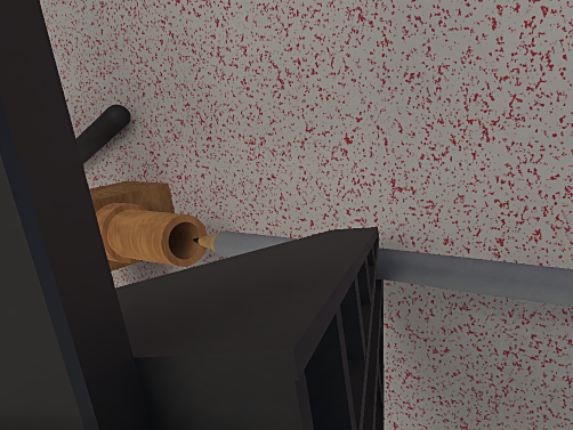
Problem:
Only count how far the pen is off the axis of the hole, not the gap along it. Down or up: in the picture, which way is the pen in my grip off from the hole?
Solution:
up
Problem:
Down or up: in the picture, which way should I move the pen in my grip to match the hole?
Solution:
down
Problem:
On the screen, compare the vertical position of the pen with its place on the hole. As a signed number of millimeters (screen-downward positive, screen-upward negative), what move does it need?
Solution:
+1 mm
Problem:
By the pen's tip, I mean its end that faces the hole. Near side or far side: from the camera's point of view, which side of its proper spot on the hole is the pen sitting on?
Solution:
Far side
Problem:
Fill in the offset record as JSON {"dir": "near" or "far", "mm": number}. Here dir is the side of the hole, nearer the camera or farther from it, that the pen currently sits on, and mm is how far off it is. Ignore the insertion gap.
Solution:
{"dir": "far", "mm": 1}
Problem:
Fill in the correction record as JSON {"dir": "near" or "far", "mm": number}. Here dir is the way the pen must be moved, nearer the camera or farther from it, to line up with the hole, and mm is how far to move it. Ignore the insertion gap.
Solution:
{"dir": "near", "mm": 1}
